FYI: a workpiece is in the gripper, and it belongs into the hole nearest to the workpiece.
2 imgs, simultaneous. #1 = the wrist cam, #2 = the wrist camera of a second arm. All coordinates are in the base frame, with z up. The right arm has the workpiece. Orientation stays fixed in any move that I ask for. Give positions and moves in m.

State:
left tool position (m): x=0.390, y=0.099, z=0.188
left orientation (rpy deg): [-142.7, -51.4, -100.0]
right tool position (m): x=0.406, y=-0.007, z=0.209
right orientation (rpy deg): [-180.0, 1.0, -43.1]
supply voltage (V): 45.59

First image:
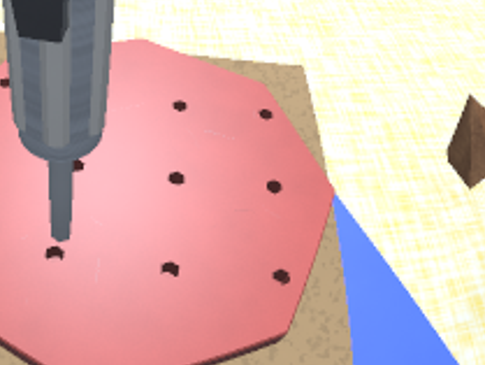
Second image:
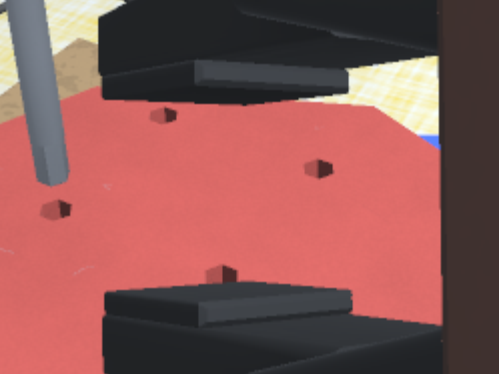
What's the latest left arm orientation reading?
[-142.7, -51.4, -100.0]

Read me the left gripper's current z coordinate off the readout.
0.188 m
